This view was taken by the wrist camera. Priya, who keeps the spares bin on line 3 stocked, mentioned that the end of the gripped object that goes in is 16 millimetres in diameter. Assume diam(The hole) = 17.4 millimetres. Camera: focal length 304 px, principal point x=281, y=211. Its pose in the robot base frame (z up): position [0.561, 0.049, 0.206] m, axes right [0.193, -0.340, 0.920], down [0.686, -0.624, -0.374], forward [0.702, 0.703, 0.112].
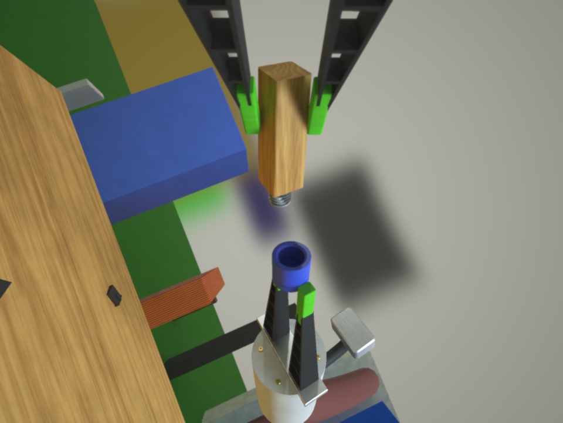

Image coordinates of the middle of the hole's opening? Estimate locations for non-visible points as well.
x=291, y=255
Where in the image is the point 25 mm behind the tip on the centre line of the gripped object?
x=280, y=171
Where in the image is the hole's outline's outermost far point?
x=291, y=245
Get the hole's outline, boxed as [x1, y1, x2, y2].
[278, 245, 304, 265]
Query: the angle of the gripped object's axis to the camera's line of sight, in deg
48
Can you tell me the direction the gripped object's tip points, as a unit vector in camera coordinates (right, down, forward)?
[-0.03, 0.71, 0.70]
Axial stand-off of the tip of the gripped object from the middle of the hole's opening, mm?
15.9 mm
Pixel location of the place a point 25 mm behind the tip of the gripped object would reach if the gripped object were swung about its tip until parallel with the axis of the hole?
x=279, y=170
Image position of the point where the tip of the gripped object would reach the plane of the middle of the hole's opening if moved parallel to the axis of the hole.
x=279, y=216
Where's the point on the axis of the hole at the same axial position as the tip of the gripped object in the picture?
x=292, y=238
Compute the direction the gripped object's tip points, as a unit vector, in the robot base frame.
[0.97, 0.06, -0.22]
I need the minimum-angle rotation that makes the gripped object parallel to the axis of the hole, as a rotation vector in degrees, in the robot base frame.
[-1, 0, -3]
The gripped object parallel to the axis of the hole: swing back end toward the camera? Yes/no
No
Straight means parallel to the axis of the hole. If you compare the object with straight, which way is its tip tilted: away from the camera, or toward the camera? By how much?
Away from the camera, 3 degrees
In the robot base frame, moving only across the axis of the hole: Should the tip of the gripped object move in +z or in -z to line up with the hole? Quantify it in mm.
4.9 mm -z
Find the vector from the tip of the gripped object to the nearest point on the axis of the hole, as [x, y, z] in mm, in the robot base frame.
[-1.1, -37.0, -4.9]
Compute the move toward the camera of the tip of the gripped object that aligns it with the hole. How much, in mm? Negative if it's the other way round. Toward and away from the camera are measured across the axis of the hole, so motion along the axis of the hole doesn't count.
36.3
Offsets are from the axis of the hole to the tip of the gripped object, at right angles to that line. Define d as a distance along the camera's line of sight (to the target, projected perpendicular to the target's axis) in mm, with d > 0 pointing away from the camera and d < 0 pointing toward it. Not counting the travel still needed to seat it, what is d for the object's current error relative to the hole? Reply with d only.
36.3
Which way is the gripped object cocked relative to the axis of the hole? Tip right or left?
Left
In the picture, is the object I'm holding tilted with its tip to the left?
Yes
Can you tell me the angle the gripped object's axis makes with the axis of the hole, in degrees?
3
